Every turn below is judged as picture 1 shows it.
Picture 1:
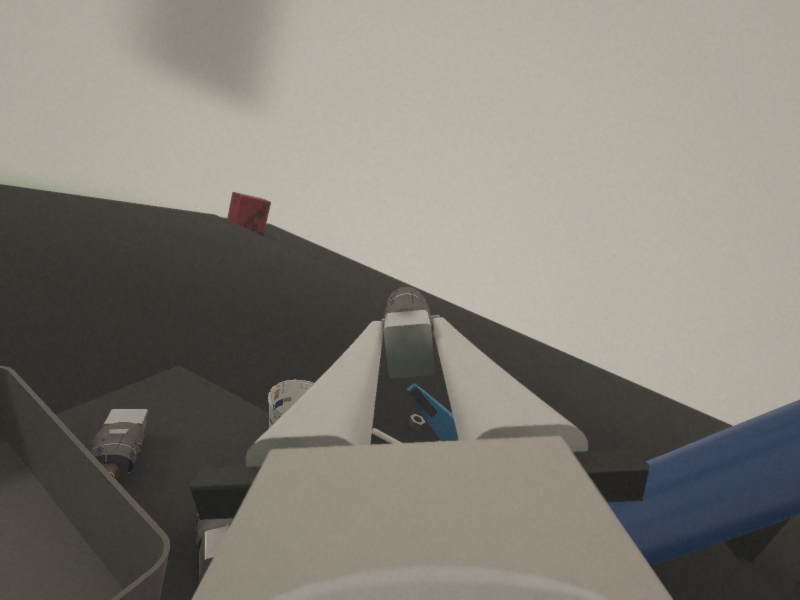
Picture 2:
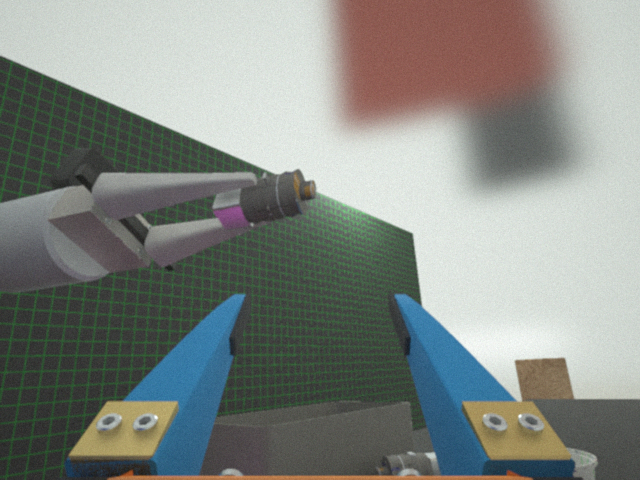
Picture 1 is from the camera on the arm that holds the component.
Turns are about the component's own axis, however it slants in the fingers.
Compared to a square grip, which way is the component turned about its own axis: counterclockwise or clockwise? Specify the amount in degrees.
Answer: Counterclockwise, 2.0°
